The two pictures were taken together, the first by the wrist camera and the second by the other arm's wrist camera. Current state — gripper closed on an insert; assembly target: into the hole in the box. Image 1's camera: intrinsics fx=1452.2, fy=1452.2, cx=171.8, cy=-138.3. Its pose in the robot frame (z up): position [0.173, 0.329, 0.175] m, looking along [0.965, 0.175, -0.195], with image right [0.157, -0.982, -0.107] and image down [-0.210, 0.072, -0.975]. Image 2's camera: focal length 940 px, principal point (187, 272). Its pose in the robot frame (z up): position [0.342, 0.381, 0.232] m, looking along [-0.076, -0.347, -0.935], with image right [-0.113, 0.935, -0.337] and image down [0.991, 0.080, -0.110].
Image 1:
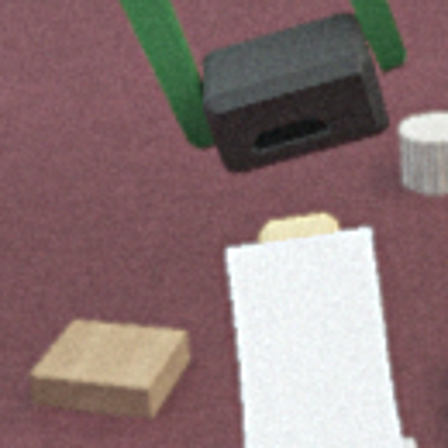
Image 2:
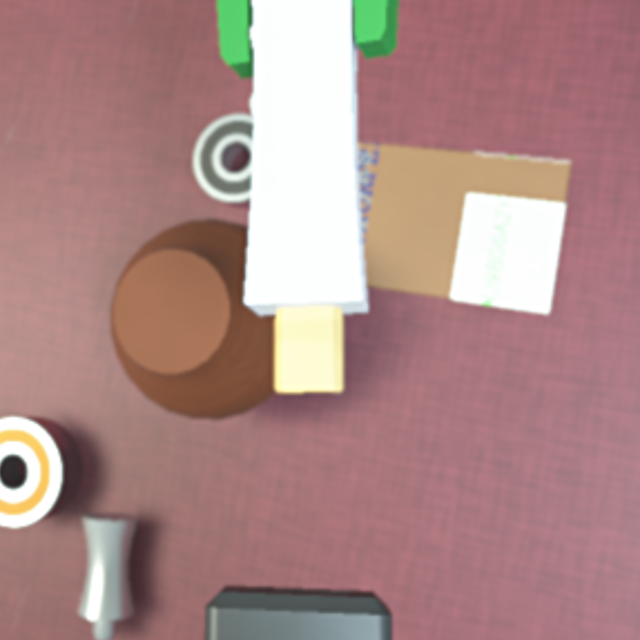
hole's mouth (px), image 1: (289, 134)
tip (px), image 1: (297, 222)
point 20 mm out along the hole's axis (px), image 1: (298, 205)
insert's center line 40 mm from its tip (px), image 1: (323, 426)
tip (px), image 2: (308, 391)
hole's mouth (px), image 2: (310, 590)
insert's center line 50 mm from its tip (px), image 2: (306, 81)
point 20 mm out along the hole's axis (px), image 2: (309, 452)
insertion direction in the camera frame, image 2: [-0.02, 0.97, -0.22]
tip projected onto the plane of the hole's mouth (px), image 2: (309, 592)
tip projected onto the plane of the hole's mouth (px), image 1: (284, 116)

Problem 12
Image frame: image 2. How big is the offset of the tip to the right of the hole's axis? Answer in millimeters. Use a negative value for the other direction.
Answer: -0.2

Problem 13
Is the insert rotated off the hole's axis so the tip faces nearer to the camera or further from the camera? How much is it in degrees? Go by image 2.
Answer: further, 1°

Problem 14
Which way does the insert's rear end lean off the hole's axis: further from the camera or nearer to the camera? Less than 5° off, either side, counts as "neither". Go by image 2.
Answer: neither

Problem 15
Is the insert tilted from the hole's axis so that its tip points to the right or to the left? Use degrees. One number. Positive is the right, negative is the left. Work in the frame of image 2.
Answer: 0

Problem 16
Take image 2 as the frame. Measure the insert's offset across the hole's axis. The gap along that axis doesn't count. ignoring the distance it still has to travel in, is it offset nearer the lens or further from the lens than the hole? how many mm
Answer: nearer the lens, 3.0 mm

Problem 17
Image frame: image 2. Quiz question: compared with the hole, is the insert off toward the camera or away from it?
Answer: Toward it

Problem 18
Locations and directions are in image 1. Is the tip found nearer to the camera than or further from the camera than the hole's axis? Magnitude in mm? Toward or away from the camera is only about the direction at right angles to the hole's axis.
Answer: nearer, 3.0 mm

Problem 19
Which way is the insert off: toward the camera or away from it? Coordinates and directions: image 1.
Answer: Toward the camera, 3.0 mm.
